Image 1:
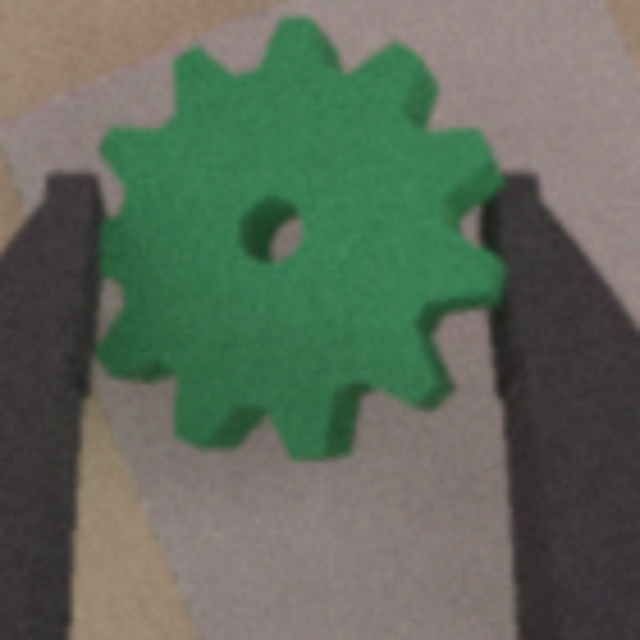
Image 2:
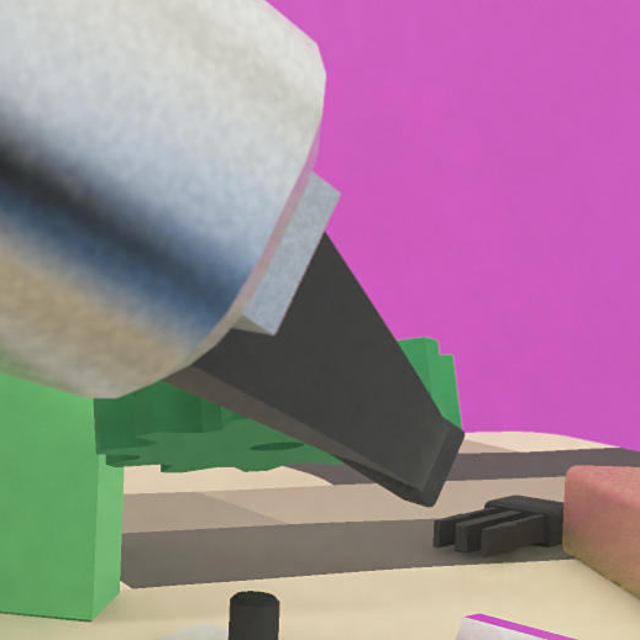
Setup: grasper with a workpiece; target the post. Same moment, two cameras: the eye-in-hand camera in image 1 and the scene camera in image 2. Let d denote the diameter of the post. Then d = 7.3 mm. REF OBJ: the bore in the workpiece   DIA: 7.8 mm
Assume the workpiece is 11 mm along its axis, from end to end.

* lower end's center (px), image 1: (301, 248)
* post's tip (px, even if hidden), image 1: (295, 279)
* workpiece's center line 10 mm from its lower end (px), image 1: (273, 231)
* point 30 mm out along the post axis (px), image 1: (286, 254)
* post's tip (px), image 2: (255, 595)
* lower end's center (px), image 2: (277, 446)
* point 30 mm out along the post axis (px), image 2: (263, 391)
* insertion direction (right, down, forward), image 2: [-0.04, 1.00, 0.02]
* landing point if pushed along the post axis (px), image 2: (270, 597)
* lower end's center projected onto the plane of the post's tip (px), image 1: (305, 267)
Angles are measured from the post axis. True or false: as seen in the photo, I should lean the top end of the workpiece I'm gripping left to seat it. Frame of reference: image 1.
False
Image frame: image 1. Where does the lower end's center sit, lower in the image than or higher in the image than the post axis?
higher
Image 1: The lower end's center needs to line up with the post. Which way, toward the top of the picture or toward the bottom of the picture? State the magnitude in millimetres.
down, 1.7 mm
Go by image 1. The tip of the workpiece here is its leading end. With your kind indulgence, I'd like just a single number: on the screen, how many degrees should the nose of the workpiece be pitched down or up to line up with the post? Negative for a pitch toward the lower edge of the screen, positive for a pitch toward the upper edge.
+4°
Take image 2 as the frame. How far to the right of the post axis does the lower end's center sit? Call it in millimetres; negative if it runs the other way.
+2.3
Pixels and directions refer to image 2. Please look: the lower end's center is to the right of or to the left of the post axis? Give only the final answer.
right
